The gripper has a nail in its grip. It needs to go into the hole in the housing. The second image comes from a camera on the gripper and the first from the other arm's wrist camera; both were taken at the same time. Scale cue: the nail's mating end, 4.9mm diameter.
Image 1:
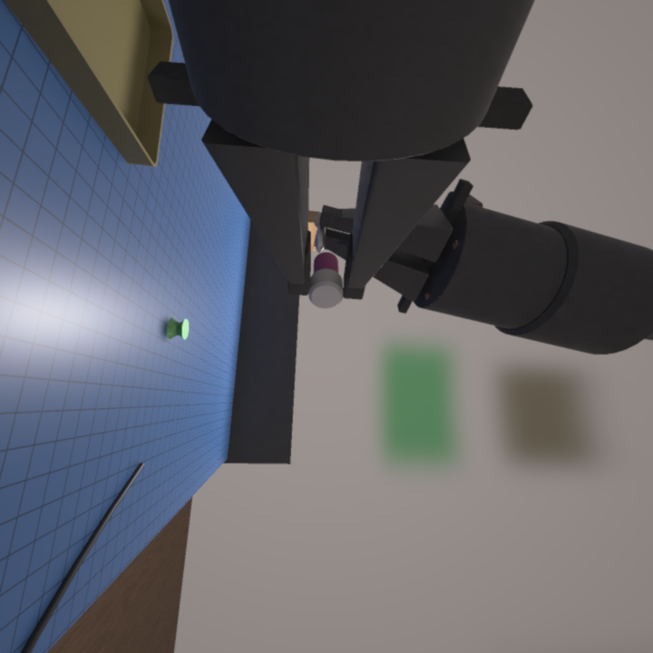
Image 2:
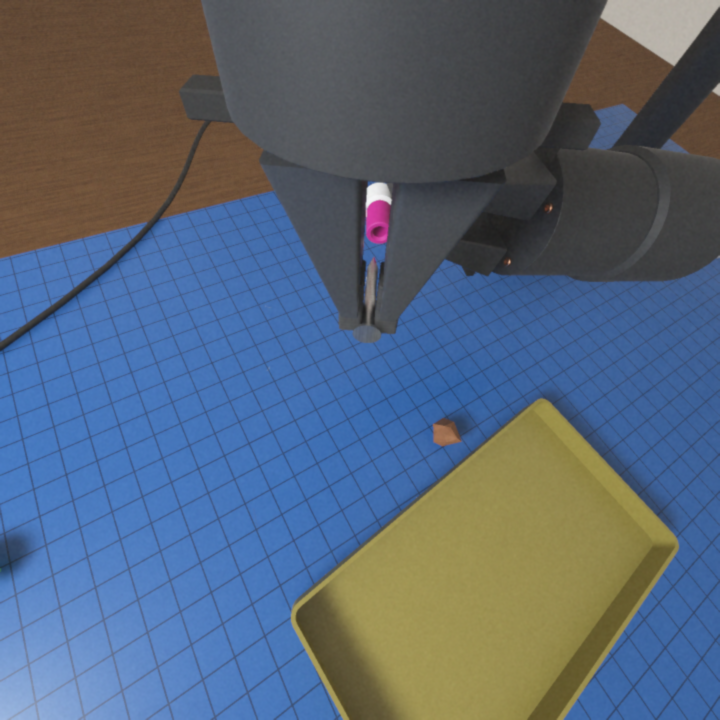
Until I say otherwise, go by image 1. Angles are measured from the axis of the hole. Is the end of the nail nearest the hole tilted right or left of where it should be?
left
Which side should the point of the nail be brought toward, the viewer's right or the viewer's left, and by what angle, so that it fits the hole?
The viewer's right, 2°
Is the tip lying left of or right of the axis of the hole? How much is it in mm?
Left, 3.6 mm
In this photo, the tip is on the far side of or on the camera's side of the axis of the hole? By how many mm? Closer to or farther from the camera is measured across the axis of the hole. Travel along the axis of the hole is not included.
Far side, 1.6 mm
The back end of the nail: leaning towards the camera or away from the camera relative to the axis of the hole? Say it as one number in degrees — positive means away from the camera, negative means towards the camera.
4
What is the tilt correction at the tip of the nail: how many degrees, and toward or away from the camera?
4° away from the camera
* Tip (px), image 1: (318, 252)
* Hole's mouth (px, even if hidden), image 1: (325, 262)
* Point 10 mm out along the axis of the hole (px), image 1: (325, 251)
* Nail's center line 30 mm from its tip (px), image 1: (321, 229)
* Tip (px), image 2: (373, 257)
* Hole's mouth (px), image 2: (379, 233)
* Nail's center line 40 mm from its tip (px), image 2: (367, 329)
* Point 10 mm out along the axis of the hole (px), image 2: (379, 249)
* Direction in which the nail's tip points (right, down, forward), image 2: [0.09, -0.84, 0.54]
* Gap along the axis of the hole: 11.8 mm
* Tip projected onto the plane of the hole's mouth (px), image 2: (373, 239)
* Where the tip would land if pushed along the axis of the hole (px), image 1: (318, 265)
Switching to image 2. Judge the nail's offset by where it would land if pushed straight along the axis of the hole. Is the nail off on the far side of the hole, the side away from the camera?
Yes
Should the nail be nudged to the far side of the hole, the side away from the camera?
No
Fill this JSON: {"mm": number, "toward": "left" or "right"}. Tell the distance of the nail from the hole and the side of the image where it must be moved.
{"mm": 2.6, "toward": "right"}
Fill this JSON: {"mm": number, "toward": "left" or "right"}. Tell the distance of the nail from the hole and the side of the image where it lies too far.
{"mm": 2.6, "toward": "left"}
